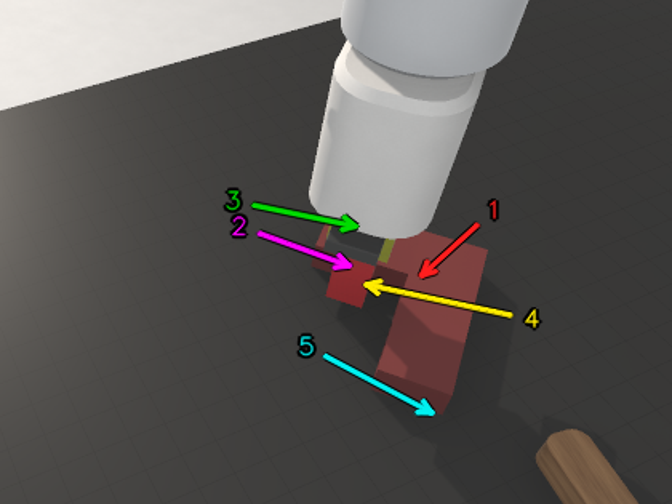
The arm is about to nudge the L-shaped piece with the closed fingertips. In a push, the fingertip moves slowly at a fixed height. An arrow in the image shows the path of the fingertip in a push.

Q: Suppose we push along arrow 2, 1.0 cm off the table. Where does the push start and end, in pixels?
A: From (259, 233) to (349, 265)

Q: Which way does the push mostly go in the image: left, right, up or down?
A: right

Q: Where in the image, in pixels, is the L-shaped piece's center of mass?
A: (408, 292)

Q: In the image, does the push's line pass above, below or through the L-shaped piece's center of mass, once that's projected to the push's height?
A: Through it

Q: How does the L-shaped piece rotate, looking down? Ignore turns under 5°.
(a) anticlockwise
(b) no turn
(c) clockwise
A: b
